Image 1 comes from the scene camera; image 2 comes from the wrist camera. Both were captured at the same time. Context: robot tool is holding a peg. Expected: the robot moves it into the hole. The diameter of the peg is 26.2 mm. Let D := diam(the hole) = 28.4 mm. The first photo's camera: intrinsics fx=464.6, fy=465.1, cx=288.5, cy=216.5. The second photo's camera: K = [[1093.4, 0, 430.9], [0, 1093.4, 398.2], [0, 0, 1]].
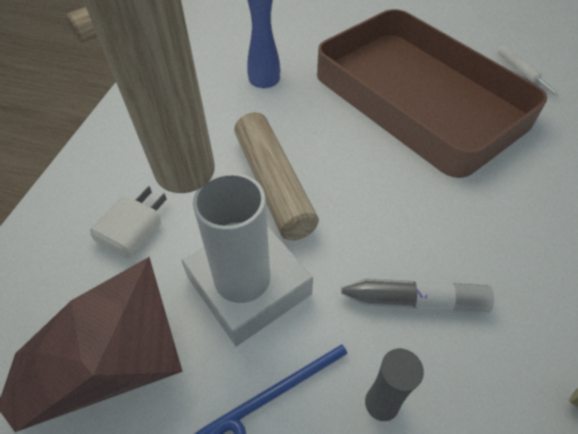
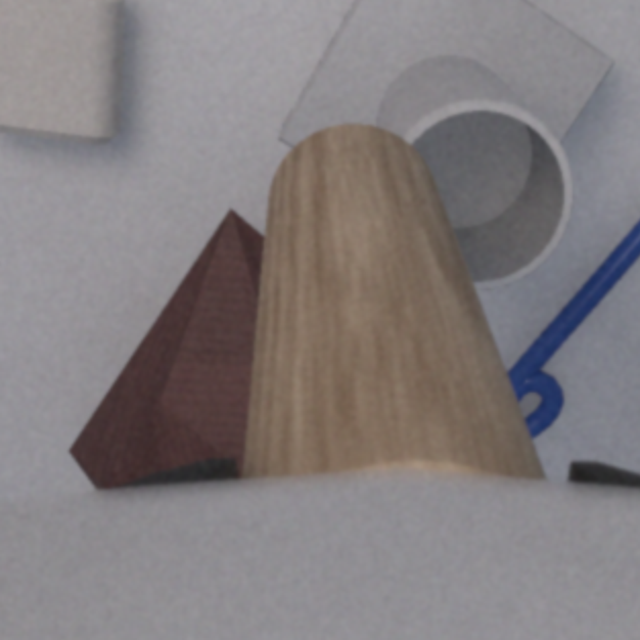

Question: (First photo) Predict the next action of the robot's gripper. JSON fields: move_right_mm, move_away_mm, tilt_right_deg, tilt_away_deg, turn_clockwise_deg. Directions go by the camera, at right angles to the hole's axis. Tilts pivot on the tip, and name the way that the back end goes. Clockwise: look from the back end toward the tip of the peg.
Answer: {"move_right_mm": 15.7, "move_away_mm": -13.1, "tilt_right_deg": 1, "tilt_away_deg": 5, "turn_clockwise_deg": 0}
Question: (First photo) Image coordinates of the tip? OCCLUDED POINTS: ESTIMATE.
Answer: [185, 171]
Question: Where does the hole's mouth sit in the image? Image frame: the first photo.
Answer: [229, 199]
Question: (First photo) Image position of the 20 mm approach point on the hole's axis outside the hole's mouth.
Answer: [223, 168]
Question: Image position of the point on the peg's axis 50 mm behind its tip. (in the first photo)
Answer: [158, 82]
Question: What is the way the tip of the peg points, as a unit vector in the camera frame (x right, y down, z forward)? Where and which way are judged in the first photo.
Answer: [-0.01, 0.52, 0.86]
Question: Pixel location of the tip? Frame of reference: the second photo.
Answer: [353, 205]
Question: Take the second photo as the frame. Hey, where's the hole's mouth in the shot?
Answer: [478, 198]
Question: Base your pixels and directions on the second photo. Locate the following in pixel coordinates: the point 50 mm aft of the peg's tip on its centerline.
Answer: [371, 339]
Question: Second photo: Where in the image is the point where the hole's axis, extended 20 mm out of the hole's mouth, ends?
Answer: [492, 229]
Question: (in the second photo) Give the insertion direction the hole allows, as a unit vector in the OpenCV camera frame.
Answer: [-0.06, -0.39, 0.92]
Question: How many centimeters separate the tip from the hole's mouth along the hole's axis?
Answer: 0.92 cm
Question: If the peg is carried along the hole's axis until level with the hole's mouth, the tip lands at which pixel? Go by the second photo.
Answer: [353, 192]
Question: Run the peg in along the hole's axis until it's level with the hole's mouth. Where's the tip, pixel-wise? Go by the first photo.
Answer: [189, 184]
